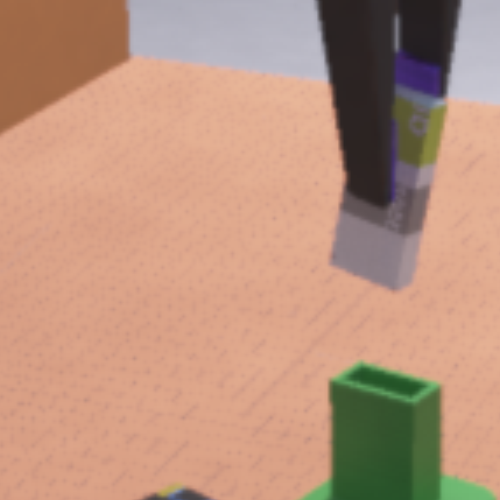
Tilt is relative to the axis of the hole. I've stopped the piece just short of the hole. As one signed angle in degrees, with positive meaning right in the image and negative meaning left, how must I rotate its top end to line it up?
-9.7°
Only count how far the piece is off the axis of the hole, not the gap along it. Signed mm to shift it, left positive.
-4 mm
